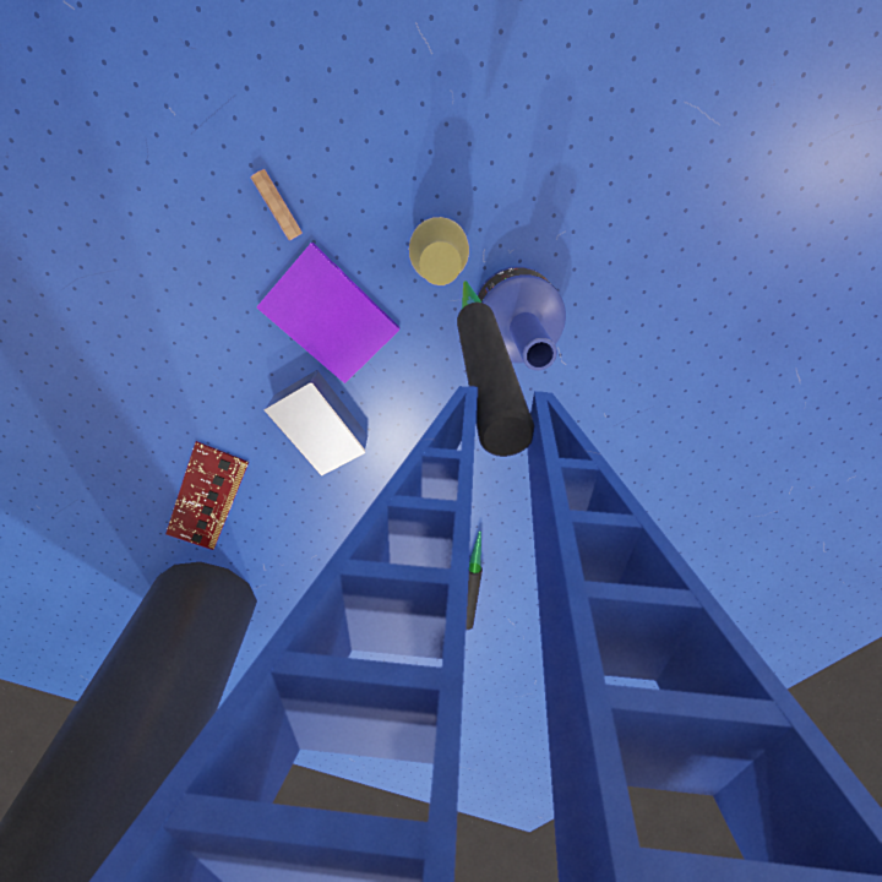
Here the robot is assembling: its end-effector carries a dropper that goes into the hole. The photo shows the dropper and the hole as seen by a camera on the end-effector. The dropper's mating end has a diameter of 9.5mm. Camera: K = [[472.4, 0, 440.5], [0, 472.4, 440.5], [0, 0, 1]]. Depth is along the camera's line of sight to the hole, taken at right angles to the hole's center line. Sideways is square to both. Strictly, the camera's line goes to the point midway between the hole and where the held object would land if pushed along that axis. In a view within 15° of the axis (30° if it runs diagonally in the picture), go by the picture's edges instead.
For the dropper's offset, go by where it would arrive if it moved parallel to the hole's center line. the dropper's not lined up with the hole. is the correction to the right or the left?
to the right
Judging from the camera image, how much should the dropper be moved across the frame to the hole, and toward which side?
14.9 mm toward the right
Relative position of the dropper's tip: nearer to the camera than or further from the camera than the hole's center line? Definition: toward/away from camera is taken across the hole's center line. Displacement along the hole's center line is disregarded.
nearer
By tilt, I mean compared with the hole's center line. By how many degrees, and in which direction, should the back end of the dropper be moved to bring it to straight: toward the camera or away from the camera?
5°, toward the camera
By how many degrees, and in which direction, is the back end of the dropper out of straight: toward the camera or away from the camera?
5°, away from the camera
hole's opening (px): (539, 355)
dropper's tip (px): (465, 283)
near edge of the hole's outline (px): (535, 343)
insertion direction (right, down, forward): [-0.02, -0.52, 0.85]
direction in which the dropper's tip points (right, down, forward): [-0.05, -0.60, 0.80]
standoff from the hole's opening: 0.2 mm
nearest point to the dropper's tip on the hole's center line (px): (540, 355)
